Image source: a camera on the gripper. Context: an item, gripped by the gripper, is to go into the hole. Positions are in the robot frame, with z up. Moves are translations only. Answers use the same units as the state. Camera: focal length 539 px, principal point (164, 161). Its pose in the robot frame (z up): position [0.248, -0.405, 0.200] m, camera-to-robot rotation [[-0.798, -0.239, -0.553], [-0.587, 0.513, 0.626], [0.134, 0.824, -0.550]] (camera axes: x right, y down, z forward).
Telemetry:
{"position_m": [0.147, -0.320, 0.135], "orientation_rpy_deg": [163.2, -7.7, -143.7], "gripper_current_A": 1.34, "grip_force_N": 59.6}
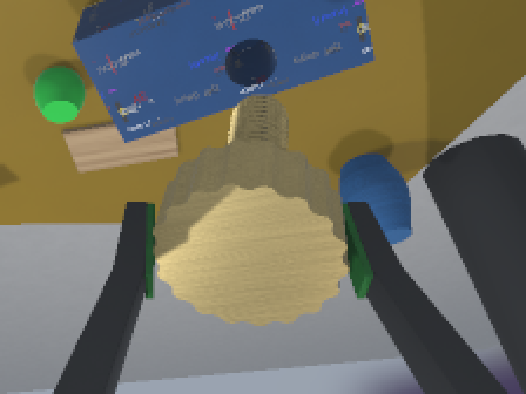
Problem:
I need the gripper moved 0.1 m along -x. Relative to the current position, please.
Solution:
[-0.100, 0.000, 0.000]
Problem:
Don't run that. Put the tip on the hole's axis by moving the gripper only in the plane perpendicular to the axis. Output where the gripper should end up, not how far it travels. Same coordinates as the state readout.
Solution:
[0.145, -0.321, 0.135]
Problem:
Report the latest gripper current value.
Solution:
1.34 A
